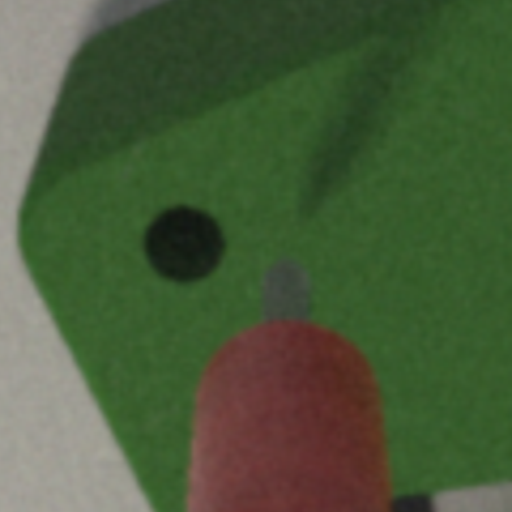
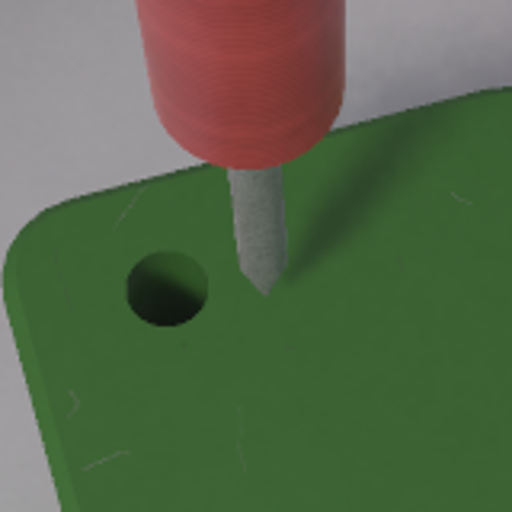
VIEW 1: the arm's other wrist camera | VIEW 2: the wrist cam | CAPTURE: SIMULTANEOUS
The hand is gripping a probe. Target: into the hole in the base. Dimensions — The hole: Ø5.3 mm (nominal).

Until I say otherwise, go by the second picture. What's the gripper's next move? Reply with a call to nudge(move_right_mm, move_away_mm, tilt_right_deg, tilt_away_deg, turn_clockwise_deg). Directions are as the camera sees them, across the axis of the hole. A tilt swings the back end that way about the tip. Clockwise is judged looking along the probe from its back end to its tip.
nudge(-6.1, 2.2, 0, 0, 0)
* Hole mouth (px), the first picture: [184, 244]
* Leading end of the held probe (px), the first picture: [285, 259]
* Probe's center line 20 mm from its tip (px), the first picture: [288, 383]
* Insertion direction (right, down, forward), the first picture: [0.01, -0.25, 0.97]
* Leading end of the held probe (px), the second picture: [265, 292]
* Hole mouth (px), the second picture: [167, 288]
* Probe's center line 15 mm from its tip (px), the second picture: [255, 166]
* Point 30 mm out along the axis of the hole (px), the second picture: [112, 1]
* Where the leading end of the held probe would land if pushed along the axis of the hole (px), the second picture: [266, 307]
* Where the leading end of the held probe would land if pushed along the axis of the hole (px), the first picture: [285, 249]
